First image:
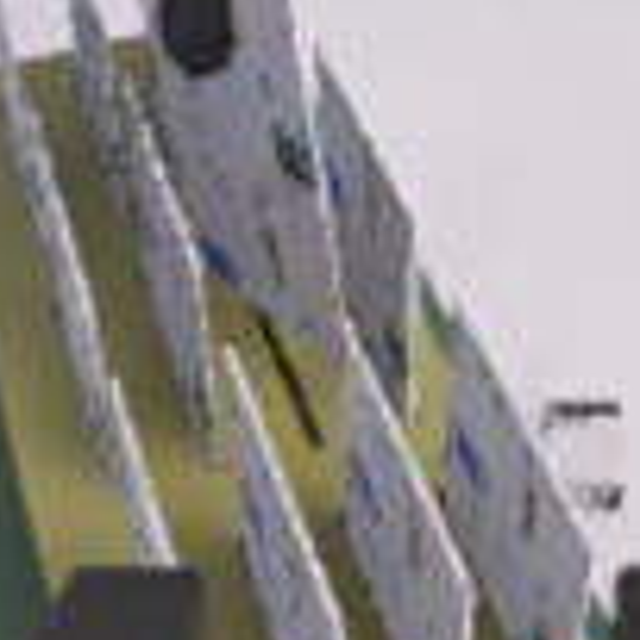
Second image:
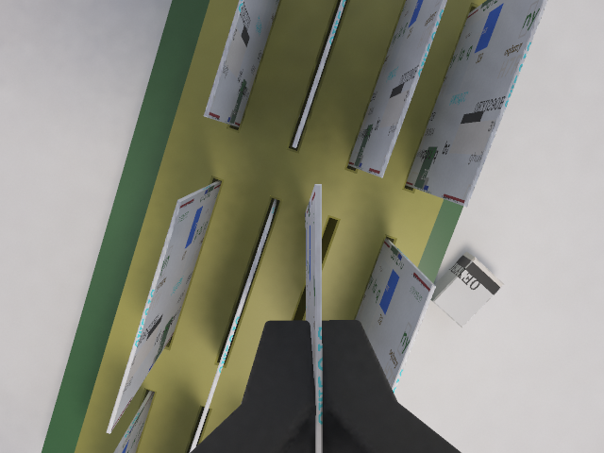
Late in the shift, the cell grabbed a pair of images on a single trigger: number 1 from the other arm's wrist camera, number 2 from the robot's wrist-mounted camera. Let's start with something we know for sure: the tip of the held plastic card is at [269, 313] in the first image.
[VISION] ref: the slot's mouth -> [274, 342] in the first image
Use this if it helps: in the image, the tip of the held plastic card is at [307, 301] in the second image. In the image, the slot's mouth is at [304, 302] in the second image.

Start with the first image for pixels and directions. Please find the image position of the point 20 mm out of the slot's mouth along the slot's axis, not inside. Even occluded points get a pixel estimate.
[269, 271]
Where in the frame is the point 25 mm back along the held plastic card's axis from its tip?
[249, 210]
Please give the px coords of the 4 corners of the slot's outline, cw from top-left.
[229, 251], [241, 248], [325, 444], [310, 448]
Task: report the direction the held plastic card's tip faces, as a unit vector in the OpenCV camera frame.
[0.11, 0.79, 0.61]
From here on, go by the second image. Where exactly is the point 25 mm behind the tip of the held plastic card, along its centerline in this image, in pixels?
[309, 313]
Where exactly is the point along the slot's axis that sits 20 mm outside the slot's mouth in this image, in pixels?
[305, 324]
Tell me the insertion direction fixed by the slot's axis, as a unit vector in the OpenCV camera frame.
[-0.02, -0.16, 0.99]
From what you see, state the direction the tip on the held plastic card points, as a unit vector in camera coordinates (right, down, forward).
[-0.01, 0.02, 1.00]
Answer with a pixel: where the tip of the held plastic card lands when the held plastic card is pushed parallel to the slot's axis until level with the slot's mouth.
[306, 295]
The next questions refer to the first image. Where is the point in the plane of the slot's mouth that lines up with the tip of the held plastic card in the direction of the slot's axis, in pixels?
[270, 334]
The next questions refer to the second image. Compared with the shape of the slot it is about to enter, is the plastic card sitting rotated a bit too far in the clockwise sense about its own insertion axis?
No
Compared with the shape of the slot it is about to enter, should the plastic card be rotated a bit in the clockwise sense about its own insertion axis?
Yes
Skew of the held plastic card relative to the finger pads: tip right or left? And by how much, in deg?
0 deg
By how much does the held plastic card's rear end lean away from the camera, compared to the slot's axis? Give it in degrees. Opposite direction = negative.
-10
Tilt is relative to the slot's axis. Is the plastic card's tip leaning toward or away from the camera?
It's leaning away from the camera.
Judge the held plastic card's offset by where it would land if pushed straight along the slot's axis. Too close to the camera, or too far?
Too close.
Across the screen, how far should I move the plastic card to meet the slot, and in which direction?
0.9 mm to the left
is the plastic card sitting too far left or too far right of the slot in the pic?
too far right
